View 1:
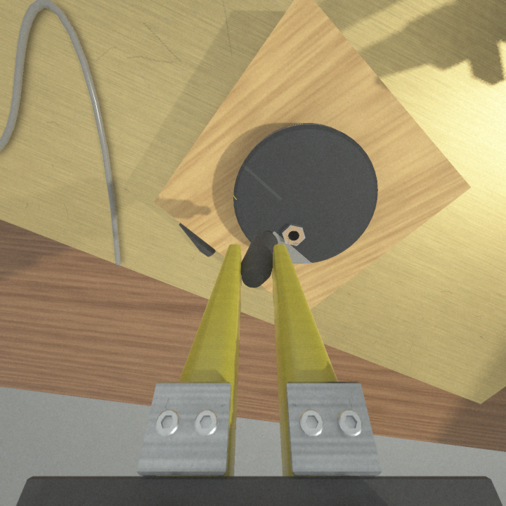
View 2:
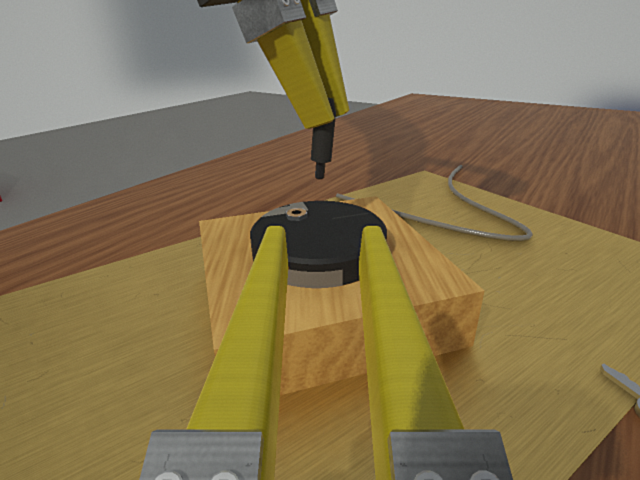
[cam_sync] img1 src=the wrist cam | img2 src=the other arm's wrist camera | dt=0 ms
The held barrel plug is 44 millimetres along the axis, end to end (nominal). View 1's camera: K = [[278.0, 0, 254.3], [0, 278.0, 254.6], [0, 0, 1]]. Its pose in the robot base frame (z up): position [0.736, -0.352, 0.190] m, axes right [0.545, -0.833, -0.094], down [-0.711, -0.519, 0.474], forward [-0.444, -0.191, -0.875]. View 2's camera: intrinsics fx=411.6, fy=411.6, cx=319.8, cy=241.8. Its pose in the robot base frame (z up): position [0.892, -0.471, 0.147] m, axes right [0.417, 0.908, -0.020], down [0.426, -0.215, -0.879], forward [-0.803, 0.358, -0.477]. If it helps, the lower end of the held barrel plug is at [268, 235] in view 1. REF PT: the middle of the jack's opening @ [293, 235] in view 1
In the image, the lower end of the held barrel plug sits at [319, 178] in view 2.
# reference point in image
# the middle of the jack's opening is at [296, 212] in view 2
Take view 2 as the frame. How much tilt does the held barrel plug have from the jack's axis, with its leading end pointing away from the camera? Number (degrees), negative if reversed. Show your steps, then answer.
If it were straight, the held barrel plug would be seen about 70° from end-on
It's seen about 72° from end-on
Its tail end leans 72 - 70 = 2° away from the camera, so its leading end points towards the camera
Final answer: -2

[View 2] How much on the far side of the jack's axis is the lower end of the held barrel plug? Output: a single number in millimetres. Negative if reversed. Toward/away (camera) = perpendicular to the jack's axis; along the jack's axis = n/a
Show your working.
View 2: leading end at [319, 178], jack at [296, 212]
View 1: leading end at [268, 235], jack at [293, 235]
Let g be the gap along the axis, d the offset away from view 2's camera, and s the offset to the right in view 2
s ≈ 14.0 mm
In view 2 it looks 18.7 mm out along the axis: 0.91 g + 0.41 d - 0.01 s = 18.7
In view 1 it looks -12.3 mm across the axis (right is positive): -0.89 d - 0.46 s = -12.3
Solving: g = 17.7 mm, d = 6.6 mm
Final answer: 6.6

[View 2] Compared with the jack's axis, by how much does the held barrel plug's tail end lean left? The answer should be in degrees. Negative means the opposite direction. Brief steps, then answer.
Leading end at [319, 178]
20 mm back along its center line: [322, 143]
If it were straight, that would be at [318, 143]
The difference has a component of 3.7 px right
At about 1.81 px/mm, that's 3.7 / 1.81 = 2.0 mm
Its tail end leans asin(2.0 / 20) = 6° that way, so its leading end points left
Final answer: -6

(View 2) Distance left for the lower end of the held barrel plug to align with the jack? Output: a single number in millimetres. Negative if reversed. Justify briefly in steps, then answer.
Leading end at [319, 178], jack at [296, 212]
Gap along the axis ≈ 17.7 mm
Pushed straight in, it lands at [320, 206]
Its miss has a component of 23.8 px right
Scale that way ≈ 1.7 px/mm
Offset = 23.8 / 1.7 = 14.0 mm
Final answer: 14.0
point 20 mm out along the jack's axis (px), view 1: [294, 252]
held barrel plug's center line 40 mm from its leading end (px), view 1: [254, 272]
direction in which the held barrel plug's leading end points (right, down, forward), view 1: [0.16, -0.40, 0.90]
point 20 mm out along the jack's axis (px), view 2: [294, 179]
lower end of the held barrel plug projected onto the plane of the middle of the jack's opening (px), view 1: [269, 221]
